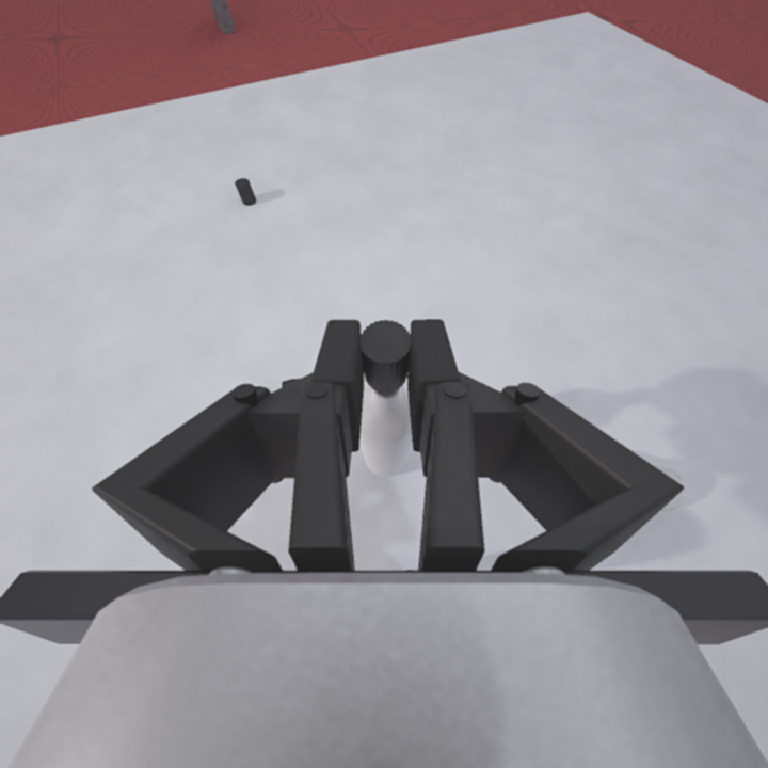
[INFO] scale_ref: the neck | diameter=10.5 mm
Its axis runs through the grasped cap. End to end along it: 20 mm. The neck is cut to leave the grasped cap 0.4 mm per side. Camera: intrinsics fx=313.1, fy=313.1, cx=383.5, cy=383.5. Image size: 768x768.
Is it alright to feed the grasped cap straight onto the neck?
Yes. It's lined up and straight, so guide it straight on.
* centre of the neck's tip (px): (386, 385)
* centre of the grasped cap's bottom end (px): (385, 373)
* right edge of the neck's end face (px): (400, 385)
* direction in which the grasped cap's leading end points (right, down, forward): [0.01, 0.43, 0.90]
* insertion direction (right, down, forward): [0.01, 0.44, 0.90]
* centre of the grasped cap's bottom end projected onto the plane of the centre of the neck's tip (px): (385, 385)
